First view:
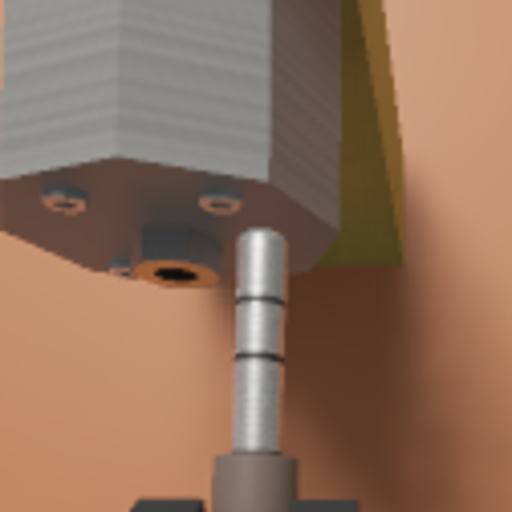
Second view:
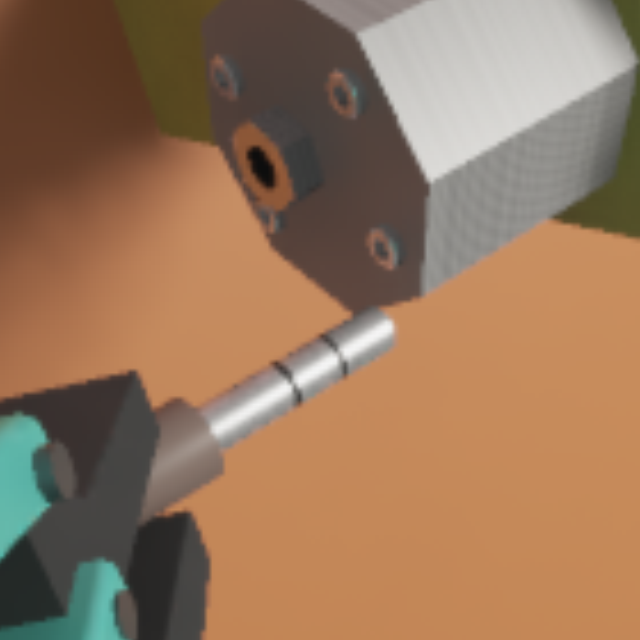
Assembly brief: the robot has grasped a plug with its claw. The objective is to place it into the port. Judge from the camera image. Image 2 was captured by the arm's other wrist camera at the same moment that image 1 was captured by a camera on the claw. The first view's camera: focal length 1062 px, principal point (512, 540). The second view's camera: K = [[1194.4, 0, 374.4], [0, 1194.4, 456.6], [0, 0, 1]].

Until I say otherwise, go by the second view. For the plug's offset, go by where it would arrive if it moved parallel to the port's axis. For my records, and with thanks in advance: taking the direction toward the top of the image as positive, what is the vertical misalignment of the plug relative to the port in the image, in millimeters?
-26.1 mm

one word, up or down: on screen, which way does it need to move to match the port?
up

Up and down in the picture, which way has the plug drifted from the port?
Down

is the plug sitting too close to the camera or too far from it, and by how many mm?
too close to the camera, 13.2 mm

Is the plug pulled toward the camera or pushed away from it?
pulled

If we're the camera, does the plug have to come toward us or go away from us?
away from us
